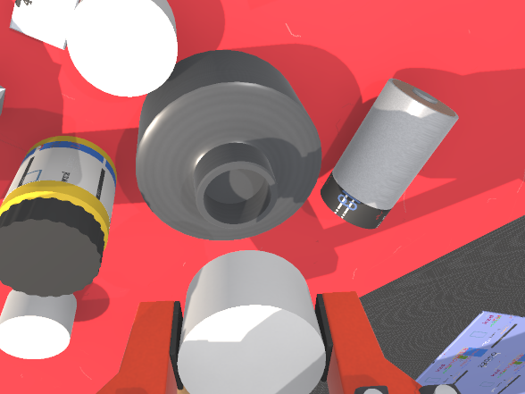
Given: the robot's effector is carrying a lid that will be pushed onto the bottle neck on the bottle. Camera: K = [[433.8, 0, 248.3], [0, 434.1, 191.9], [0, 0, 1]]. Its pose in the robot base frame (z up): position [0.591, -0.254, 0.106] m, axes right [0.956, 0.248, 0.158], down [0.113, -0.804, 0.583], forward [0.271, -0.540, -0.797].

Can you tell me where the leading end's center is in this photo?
[248, 302]
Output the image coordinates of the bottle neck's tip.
[237, 197]
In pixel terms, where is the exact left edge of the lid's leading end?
[187, 312]
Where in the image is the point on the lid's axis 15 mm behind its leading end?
[250, 339]
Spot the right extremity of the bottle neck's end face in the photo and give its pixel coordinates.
[276, 189]
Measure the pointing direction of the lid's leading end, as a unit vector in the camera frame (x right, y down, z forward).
[-0.04, -0.42, 0.91]
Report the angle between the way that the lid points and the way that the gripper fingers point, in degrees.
14
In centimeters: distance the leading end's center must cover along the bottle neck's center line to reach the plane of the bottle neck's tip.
4.13 cm
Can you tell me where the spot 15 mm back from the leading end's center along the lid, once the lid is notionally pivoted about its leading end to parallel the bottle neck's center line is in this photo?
[257, 347]
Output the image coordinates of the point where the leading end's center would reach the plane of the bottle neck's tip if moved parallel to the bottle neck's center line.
[230, 213]
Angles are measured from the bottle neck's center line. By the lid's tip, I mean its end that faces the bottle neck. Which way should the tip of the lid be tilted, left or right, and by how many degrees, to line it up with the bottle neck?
Left, 5 degrees
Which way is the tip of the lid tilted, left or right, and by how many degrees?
Right, 5 degrees
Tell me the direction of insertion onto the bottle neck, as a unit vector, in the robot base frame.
[0.00, 0.00, -1.00]
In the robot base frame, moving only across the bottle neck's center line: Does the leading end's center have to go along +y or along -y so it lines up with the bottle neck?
+y
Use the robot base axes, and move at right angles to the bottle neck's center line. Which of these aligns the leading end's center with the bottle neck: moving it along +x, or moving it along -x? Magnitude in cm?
0.10 cm +x
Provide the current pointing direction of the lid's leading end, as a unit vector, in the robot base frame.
[0.16, -0.17, -0.97]
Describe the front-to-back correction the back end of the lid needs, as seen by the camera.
Leaning away from the camera
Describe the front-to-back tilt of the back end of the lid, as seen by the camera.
Leaning toward the camera
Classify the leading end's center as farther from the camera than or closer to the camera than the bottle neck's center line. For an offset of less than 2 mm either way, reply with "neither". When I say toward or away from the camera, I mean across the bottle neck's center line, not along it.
Farther
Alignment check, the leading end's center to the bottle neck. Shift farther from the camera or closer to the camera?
Closer
